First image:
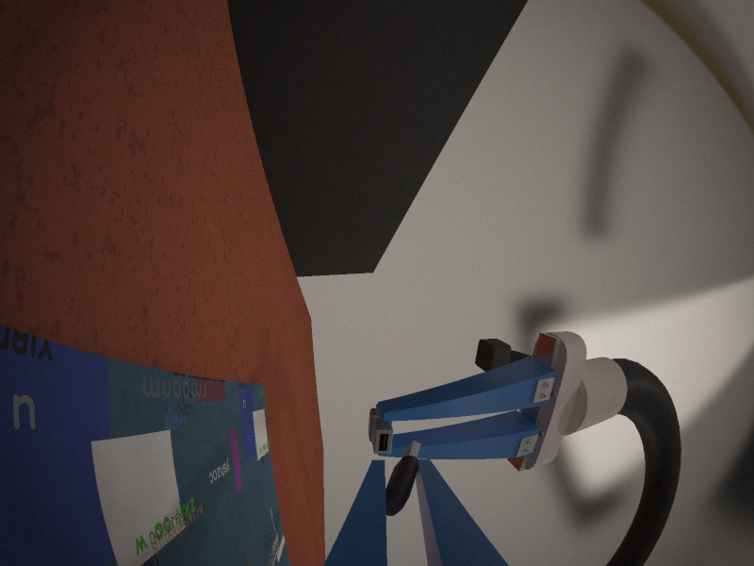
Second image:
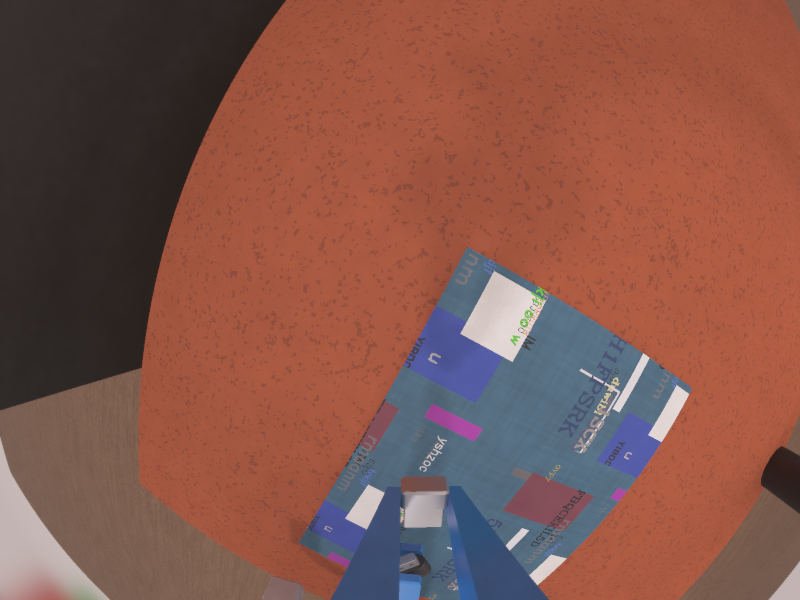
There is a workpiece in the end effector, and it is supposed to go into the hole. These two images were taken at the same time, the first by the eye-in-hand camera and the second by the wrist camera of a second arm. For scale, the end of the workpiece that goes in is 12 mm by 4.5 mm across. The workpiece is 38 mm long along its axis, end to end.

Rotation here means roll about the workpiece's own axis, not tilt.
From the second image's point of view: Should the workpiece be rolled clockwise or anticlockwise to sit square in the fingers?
clockwise

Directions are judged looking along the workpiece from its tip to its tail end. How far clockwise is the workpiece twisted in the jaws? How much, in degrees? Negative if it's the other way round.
-21

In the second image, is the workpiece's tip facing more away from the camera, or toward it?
toward
